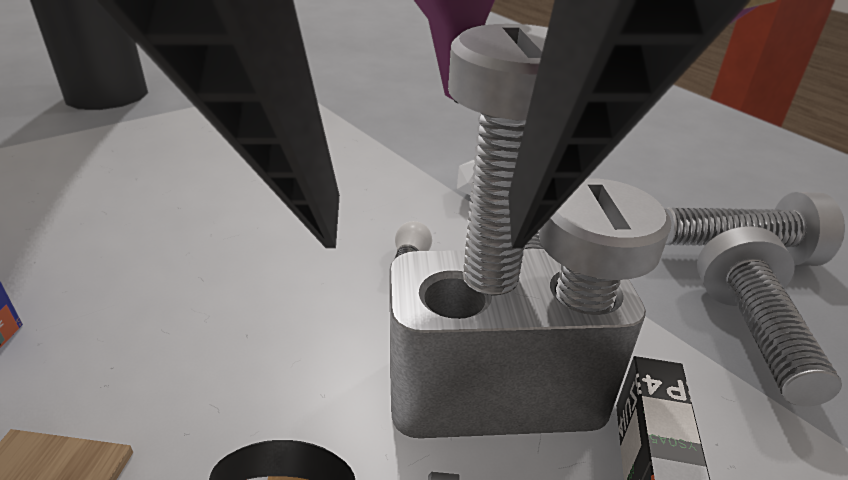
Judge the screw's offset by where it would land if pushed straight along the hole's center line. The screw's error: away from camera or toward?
Away from the camera.

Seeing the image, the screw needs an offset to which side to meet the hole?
The left

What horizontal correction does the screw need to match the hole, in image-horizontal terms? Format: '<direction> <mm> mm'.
left 11.3 mm

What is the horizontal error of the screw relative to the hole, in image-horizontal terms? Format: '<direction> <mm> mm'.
right 11.3 mm
